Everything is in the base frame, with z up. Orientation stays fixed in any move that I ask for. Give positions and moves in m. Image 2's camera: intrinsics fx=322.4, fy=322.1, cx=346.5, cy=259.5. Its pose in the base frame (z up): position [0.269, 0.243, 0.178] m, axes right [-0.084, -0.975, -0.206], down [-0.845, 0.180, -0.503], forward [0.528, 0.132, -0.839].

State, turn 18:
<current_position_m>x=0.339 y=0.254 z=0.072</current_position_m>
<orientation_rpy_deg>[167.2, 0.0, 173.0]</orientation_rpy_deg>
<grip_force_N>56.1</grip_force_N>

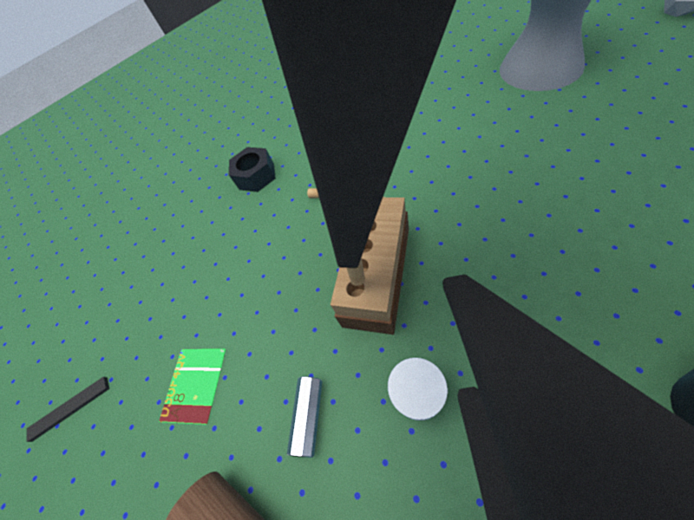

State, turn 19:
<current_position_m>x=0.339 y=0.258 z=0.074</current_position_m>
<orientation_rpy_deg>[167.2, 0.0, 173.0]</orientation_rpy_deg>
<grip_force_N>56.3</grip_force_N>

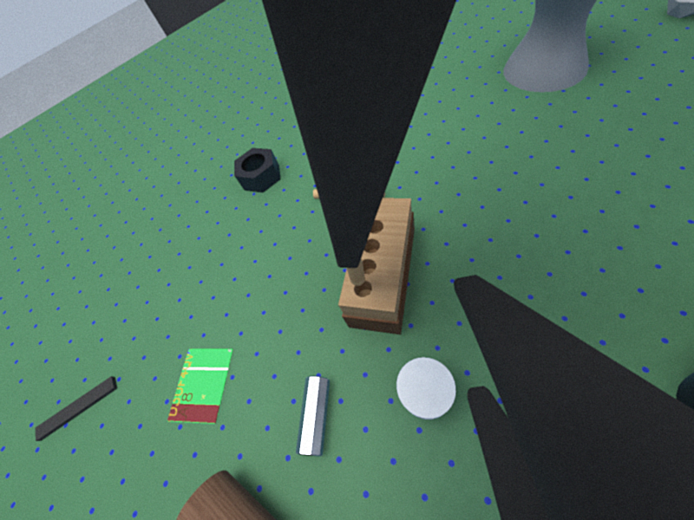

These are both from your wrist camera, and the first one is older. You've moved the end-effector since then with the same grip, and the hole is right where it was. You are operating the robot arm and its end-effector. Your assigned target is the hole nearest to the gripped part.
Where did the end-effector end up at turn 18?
x=0.339 y=0.254 z=0.072
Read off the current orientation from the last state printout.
[167.2, 0.0, 173.0]
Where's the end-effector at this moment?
x=0.339 y=0.258 z=0.074
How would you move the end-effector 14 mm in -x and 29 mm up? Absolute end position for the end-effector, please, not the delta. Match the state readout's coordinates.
x=0.325 y=0.258 z=0.103
